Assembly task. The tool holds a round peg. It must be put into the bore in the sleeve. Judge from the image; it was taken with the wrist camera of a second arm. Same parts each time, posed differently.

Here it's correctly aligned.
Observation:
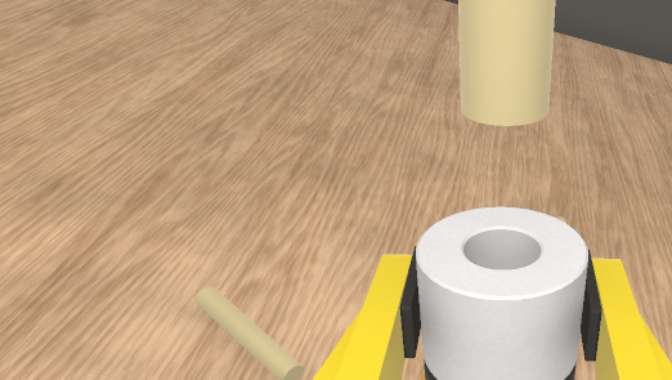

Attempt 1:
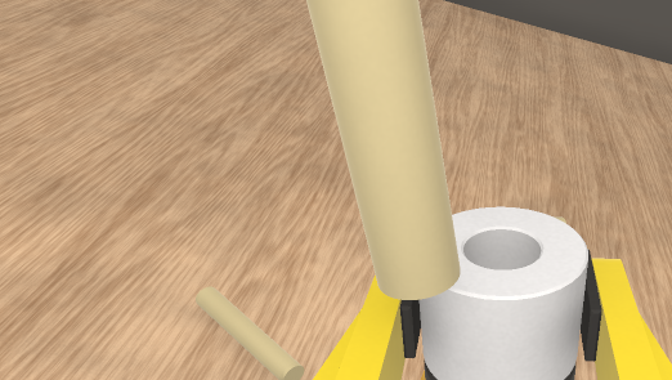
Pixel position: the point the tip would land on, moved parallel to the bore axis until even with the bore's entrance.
(419, 280)
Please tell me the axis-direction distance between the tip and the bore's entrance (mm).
1

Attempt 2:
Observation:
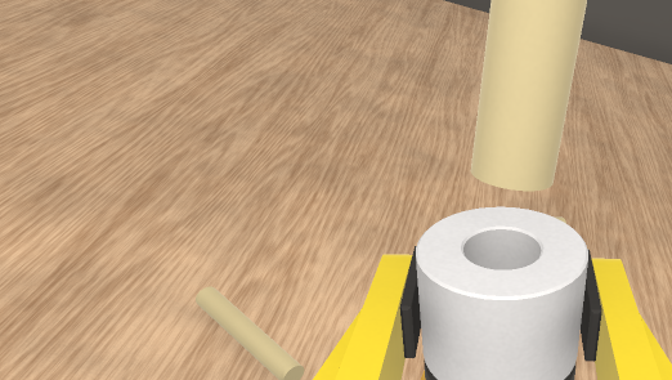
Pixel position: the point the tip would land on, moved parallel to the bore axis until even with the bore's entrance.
(510, 250)
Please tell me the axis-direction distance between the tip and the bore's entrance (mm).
12

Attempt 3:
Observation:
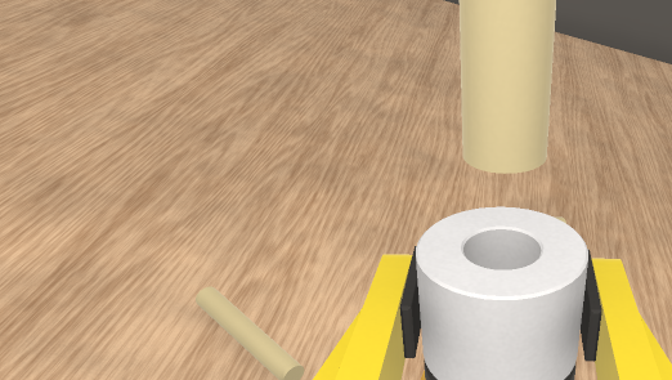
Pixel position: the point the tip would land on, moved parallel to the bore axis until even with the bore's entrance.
(503, 247)
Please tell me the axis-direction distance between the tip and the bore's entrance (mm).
15
